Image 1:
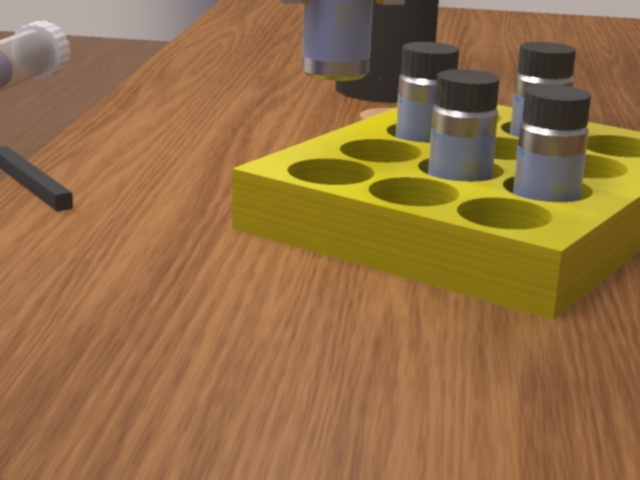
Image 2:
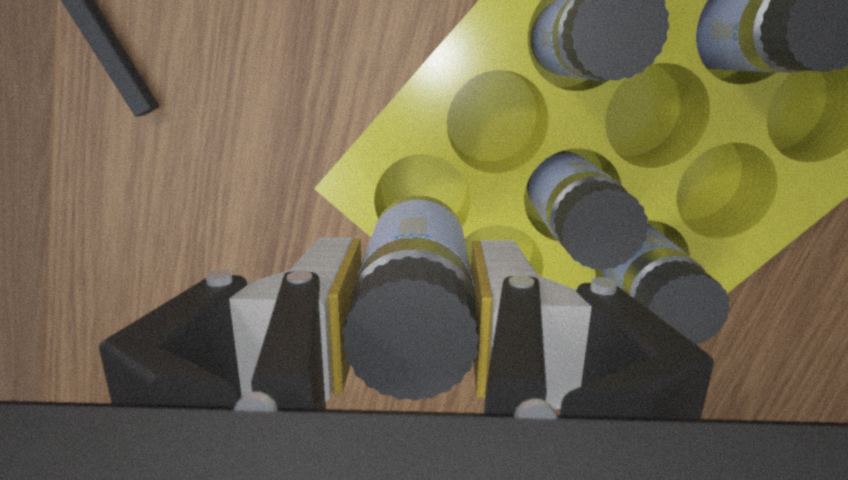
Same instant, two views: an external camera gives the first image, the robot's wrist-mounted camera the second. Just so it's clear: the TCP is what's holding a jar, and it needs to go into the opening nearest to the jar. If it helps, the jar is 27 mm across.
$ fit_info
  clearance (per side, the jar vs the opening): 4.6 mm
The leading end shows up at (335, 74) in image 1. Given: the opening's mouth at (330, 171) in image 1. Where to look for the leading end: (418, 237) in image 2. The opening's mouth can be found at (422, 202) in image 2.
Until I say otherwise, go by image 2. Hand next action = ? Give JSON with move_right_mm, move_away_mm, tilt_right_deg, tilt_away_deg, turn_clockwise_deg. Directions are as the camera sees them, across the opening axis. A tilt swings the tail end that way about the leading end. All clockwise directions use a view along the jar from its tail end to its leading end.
{"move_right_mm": 0.0, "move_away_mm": 0.1, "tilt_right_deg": 0, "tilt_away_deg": 1, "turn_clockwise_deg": 0}
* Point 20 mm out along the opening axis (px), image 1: (332, 124)
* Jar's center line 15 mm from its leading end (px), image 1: (336, 37)
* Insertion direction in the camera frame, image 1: [-0.04, 0.93, 0.36]
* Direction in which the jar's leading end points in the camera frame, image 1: [-0.04, 0.94, 0.34]
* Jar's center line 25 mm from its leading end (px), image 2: (416, 267)
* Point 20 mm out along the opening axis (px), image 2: (420, 217)
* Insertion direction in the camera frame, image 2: [0.02, -0.33, 0.94]
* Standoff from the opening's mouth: 41 mm
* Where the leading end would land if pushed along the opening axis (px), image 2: (422, 201)
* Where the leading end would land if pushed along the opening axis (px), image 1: (330, 171)
